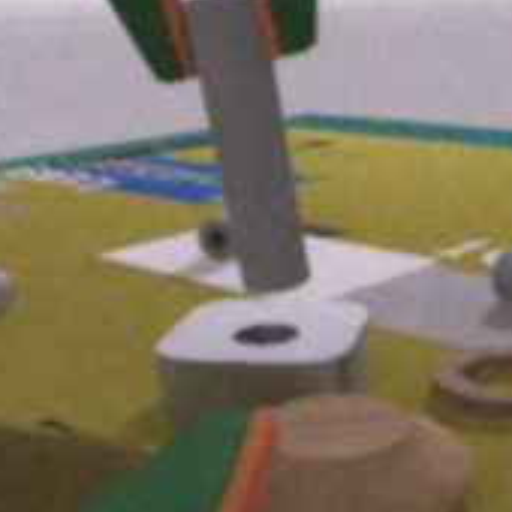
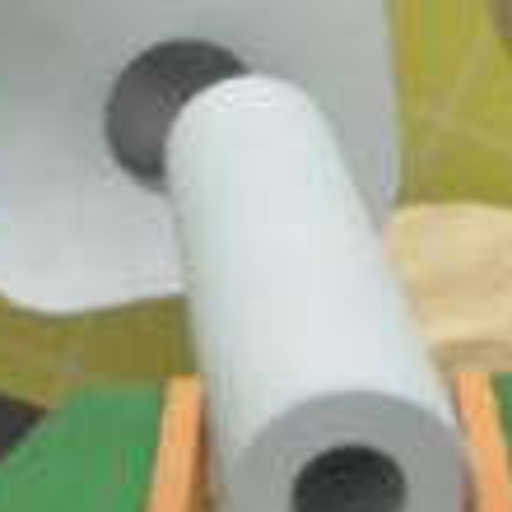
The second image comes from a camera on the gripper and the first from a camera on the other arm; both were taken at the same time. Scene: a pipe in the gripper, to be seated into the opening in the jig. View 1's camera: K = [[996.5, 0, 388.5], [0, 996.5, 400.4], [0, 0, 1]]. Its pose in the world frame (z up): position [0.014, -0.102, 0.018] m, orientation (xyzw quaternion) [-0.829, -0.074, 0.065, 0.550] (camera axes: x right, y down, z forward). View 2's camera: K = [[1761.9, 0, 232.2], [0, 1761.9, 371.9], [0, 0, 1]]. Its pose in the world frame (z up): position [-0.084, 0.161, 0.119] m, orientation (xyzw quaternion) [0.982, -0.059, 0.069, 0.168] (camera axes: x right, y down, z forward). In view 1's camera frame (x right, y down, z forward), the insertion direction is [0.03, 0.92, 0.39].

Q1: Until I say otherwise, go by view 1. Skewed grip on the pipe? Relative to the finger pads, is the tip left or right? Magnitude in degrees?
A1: Left, 7 degrees
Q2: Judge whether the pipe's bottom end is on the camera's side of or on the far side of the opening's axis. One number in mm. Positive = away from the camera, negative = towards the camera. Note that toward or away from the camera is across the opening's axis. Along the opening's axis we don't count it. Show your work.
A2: View 1: tip at [276, 280], opening at [266, 334]
View 2: tip at [249, 160], opening at [185, 120]
Let g be the gap along the axis, d the offset away from view 1's camera, and s the offset to the right in view 1
s ≈ 3.5 mm
In view 1 it looks 12.8 mm out along the axis: 0.95 g + 0.32 d = 12.8
In view 2 it looks 6.7 mm out along the axis: 0.23 g - 0.96 d + 0.16 s = 6.7
Solving: g = 14.5 mm, d = -2.9 mm
Answer: -2.9
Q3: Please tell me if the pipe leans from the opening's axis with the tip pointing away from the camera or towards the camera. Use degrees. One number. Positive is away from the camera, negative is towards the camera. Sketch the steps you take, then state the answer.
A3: If it were straight, the pipe would be seen about 74° from end-on
It's seen about 69° from end-on
Its tail end leans 74 - 69 = 5° towards the camera, so its tip points away from the camera
Answer: 5
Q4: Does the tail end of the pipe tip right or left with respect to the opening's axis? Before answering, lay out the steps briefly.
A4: Tip at [276, 280]
50 mm back along its center line: [236, 67]
If it were straight, that would be at [261, 62]
The difference has a component of 25.4 px left
At about 4.58 px/mm, that's 25.4 / 4.58 = 5.5 mm
Its tail end leans asin(5.5 / 50) = 6° that way, so its tip points right
Answer: Left
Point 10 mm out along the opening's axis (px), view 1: [263, 295]
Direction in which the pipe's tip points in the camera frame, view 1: [0.12, 0.87, 0.48]
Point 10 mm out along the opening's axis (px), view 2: [198, 139]
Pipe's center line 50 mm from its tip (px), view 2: [318, 392]
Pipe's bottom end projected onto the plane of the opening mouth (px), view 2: [227, 131]
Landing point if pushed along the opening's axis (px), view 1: [280, 337]
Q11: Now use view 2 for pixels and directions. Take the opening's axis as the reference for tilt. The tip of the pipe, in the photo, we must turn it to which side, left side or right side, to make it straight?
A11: left
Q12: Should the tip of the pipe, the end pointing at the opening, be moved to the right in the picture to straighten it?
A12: No
